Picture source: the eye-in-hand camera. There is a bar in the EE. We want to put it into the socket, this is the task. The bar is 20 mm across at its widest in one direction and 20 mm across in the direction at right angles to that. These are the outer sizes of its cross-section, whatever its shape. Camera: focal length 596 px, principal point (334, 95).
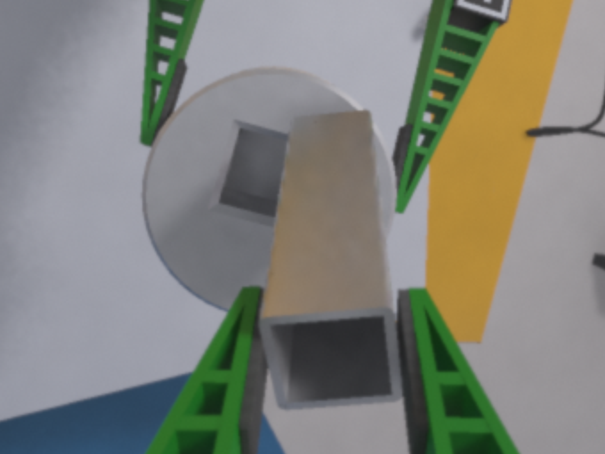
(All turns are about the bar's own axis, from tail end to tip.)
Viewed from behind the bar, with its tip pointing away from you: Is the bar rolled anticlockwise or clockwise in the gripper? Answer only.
anticlockwise
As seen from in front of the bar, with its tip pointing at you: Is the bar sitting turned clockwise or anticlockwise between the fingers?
clockwise
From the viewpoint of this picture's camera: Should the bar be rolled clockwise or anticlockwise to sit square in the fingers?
clockwise
